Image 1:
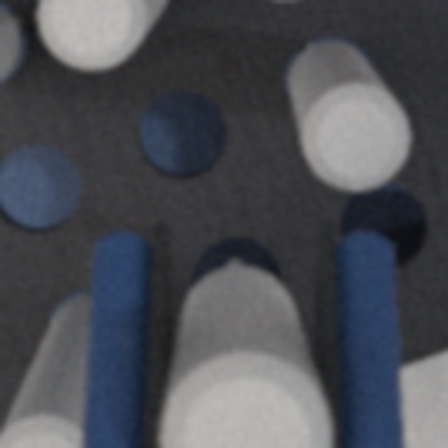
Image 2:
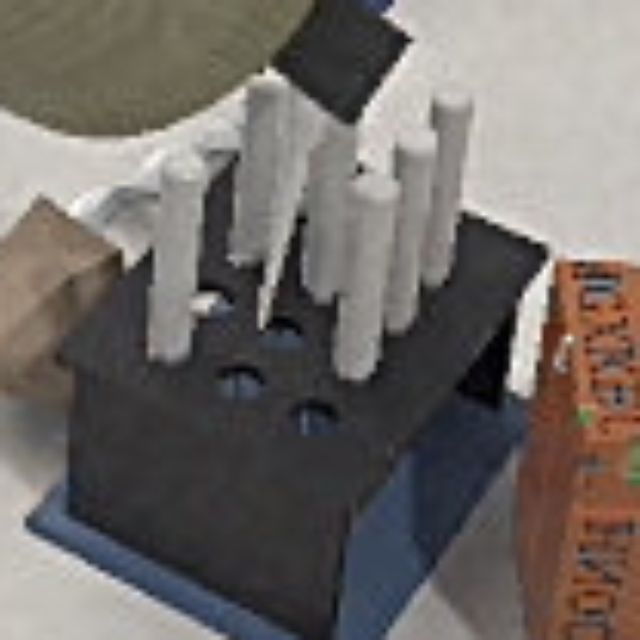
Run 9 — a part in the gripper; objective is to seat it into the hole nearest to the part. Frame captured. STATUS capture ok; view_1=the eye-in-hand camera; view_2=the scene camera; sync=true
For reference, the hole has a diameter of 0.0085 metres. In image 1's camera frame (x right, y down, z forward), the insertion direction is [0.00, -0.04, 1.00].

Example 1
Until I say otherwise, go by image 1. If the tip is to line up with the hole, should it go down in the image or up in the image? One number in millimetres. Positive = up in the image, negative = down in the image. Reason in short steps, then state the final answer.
Tip at (235, 265), hole at (237, 280)
Gap along the axis ≈ 11.0 mm
Pushed straight in, it lands at (236, 242)
Its miss has a component of 38.0 px up in the image
Scale that way ≈ 10.35 px/mm
Offset = 38.0 / 10.35 = 3.7 mm
So: -3.7
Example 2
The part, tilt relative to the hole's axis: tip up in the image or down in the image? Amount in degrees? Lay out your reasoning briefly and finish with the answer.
Tip at (235, 265)
50 mm back along its center line: (240, 340)
If it were straight, that would be at (231, 420)
The difference has a component of 78.7 px up in the image
At about 15.67 px/mm, that's 78.7 / 15.67 = 5.0 mm
Its back end leans asin(5.0 / 50) = 6° that way, so its tip points down in the image
So: Down, 6 degrees
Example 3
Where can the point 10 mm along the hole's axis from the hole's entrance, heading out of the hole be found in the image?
(236, 303)
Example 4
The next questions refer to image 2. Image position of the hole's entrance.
(240, 380)
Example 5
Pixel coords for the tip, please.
(260, 326)
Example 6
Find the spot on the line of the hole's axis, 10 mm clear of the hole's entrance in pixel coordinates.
(245, 338)
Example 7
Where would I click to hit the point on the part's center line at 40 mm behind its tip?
(298, 143)
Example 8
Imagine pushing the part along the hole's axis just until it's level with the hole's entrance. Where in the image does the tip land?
(256, 372)
